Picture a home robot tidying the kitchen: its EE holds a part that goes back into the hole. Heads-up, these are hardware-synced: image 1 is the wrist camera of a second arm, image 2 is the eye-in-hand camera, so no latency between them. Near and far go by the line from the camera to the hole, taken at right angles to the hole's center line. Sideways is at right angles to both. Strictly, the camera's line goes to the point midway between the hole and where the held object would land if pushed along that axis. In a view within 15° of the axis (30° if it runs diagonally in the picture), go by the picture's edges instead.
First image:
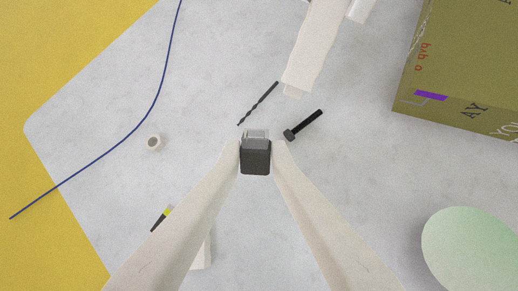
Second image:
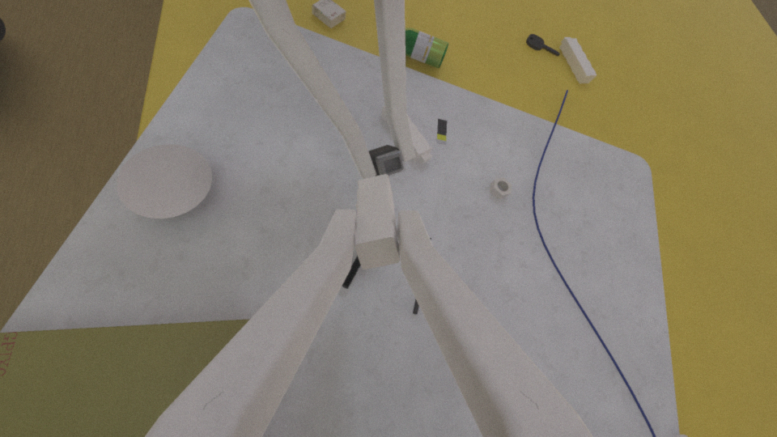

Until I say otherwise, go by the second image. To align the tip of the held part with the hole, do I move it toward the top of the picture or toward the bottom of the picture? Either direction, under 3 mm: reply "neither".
Up
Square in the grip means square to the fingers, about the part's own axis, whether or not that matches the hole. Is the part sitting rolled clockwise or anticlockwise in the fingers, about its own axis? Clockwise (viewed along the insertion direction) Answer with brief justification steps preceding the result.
Across its leading end, its midline runs from (367, 185) to (383, 182)
Square in the fingers, that would run from (366, 183) to (383, 184)
So it's rolled about 14° anticlockwise
So: Anticlockwise
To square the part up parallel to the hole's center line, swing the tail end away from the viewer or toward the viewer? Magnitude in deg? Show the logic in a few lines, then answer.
Leading end at (375, 183)
50 mm back along its center line: (377, 237)
If it were straight, that would be at (412, 209)
The difference has a component of 14.2 px toward the viewer
At about 2.3 px/mm, that's 14.2 / 2.3 = 6.2 mm
Its tail end leans asin(6.2 / 50) = 7° that way, so its leading end points away from the viewer
So: 7 deg away
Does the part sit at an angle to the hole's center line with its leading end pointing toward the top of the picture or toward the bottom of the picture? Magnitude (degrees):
19 deg up
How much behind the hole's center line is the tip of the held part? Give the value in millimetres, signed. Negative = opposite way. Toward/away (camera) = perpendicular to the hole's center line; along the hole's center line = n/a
-12.7
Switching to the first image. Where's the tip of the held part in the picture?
(291, 96)
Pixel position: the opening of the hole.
(255, 133)
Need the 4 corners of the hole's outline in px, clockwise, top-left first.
(247, 129), (264, 130), (263, 137), (245, 136)
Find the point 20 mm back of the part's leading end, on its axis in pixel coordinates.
(307, 57)
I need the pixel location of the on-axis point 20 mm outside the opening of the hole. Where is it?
(255, 100)
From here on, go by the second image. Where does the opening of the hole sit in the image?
(392, 164)
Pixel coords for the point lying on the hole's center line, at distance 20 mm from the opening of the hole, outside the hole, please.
(405, 170)
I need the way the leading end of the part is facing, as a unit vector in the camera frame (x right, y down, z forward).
[-0.05, -0.51, 0.86]
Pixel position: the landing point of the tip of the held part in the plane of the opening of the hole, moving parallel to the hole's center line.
(363, 176)
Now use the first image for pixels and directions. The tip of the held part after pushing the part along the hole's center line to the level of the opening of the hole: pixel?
(288, 134)
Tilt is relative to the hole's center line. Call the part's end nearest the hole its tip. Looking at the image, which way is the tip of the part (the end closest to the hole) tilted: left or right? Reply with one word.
left
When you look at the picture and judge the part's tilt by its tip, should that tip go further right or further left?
The tip should go further right.
